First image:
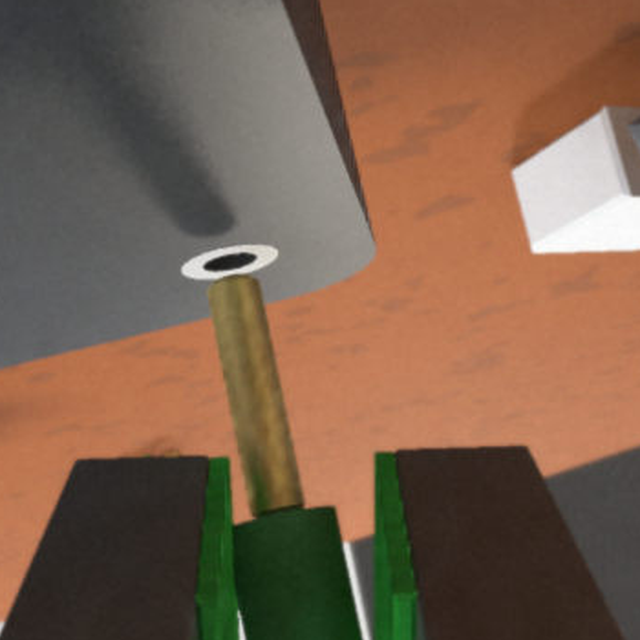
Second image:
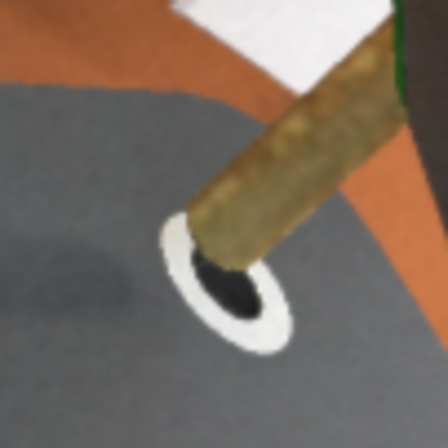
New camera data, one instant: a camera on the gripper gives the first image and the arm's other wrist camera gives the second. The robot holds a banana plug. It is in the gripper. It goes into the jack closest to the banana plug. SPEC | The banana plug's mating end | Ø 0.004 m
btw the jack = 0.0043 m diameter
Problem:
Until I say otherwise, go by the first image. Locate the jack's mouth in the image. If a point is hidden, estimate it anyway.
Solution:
(229, 261)

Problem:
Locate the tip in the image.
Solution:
(231, 279)

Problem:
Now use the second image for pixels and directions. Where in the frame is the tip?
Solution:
(211, 241)

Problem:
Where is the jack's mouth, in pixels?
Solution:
(226, 282)

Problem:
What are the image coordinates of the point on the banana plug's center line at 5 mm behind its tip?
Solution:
(287, 171)

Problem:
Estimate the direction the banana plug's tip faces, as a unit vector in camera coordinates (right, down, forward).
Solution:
[-0.68, 0.66, 0.32]

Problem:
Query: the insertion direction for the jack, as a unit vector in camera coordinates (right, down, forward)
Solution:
[-0.68, 0.66, 0.33]

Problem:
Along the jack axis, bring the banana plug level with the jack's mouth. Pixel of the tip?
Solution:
(173, 275)

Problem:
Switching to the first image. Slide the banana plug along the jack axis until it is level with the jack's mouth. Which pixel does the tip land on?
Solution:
(225, 248)

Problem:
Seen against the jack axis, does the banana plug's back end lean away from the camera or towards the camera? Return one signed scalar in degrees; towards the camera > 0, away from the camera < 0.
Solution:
0

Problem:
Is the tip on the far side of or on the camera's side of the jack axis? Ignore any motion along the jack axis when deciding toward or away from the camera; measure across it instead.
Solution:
camera's side

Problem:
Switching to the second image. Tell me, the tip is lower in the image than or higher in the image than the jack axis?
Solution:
higher

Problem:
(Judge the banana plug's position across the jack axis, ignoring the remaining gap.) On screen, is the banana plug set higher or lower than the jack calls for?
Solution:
higher
